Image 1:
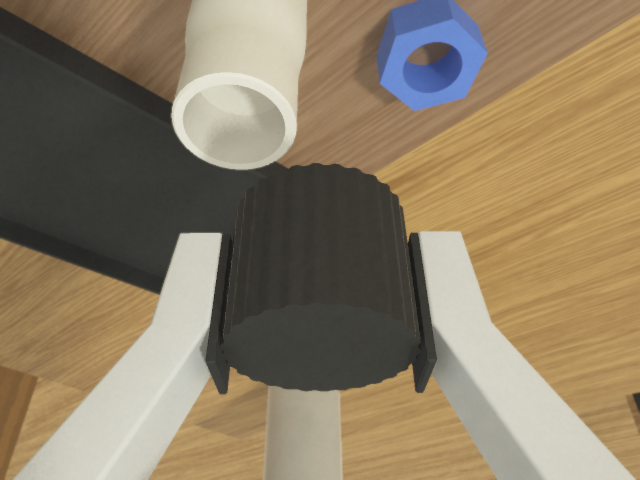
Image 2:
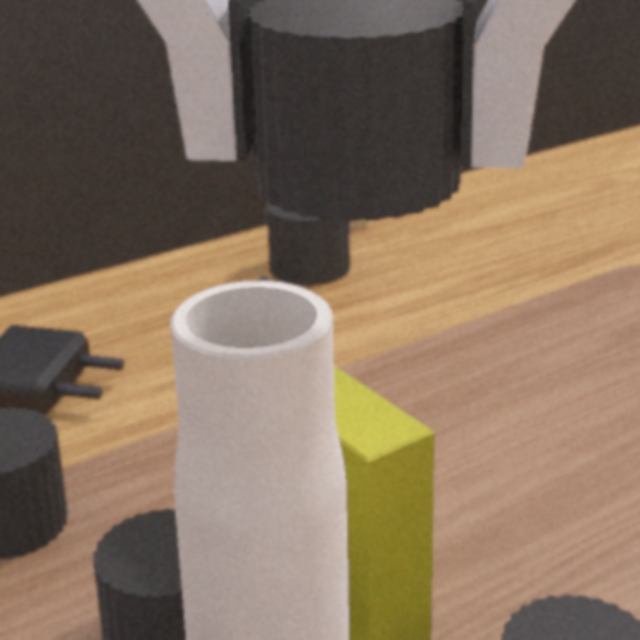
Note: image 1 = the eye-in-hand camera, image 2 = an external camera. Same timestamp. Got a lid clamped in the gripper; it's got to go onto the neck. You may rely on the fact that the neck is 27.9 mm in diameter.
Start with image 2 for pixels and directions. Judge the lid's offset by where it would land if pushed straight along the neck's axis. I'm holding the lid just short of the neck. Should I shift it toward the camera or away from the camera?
I should shift it away from the camera.

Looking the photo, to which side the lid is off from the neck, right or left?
Right

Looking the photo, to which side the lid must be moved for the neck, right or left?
Left

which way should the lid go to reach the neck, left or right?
left
